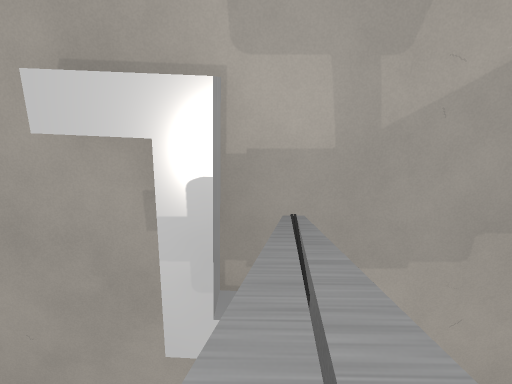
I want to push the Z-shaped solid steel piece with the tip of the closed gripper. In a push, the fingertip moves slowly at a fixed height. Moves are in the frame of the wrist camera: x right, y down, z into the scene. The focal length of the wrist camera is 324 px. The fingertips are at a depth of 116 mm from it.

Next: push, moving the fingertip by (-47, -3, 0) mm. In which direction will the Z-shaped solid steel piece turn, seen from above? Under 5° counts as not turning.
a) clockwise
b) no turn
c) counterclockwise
b
